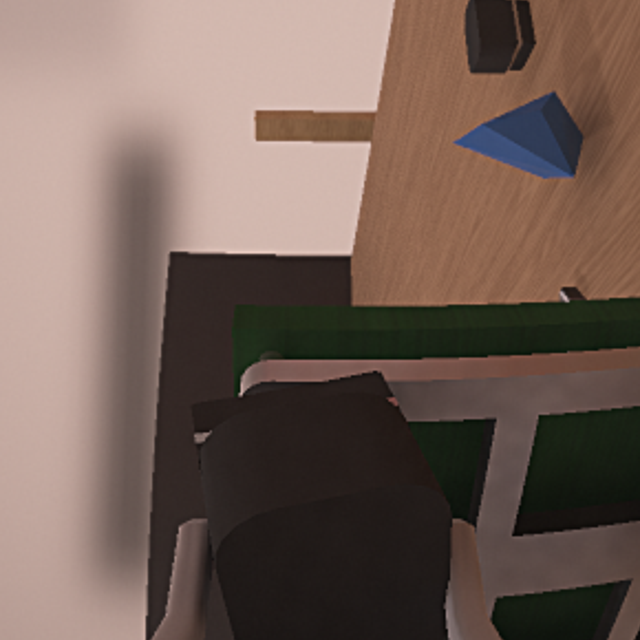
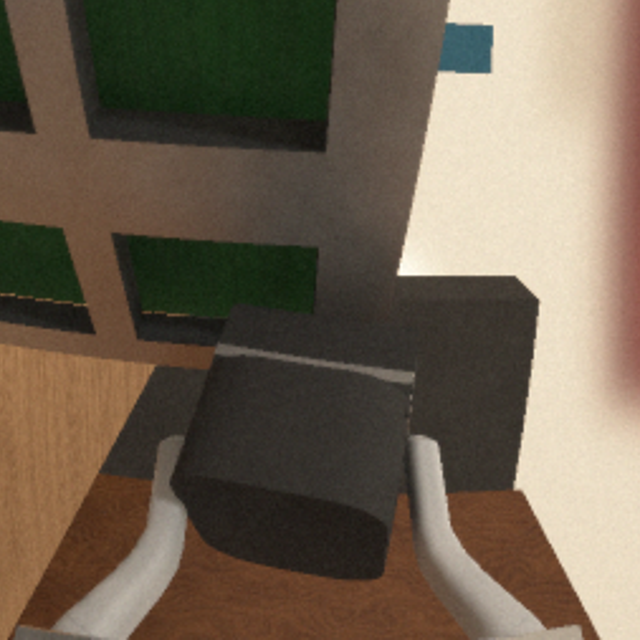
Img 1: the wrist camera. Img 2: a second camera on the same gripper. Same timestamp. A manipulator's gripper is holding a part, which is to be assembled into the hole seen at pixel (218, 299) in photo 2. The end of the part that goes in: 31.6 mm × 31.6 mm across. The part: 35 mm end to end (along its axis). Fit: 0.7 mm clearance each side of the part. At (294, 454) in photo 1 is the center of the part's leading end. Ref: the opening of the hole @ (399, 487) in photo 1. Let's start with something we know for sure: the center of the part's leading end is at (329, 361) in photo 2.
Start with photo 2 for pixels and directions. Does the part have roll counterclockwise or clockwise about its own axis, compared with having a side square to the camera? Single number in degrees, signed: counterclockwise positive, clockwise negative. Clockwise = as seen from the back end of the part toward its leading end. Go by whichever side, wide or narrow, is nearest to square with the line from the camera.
9
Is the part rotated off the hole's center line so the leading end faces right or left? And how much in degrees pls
11° right
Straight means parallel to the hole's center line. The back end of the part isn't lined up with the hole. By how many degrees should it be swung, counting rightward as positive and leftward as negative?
+11°
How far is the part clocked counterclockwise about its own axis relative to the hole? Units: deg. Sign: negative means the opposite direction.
6
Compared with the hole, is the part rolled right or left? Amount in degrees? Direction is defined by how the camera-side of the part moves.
6° left
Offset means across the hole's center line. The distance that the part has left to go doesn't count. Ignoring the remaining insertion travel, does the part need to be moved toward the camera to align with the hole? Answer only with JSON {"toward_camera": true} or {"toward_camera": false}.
{"toward_camera": true}
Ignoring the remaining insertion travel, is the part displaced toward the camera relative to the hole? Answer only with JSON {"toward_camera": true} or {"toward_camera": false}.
{"toward_camera": false}
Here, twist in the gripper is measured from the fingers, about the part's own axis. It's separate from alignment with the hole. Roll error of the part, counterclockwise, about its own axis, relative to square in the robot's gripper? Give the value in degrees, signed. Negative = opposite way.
4
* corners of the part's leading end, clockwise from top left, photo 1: (195, 402), (374, 371), (380, 494), (222, 525)
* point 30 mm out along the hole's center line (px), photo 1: (420, 608)
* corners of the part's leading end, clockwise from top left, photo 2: (239, 303), (416, 327), (408, 409), (258, 387)
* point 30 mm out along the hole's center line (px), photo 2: (197, 459)
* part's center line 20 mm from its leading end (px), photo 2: (305, 459)
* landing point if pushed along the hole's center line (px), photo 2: (329, 343)
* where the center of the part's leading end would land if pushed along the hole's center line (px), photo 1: (294, 439)
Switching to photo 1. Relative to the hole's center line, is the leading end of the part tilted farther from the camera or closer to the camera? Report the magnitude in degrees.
1° closer
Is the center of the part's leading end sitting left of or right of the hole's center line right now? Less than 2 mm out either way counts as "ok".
left
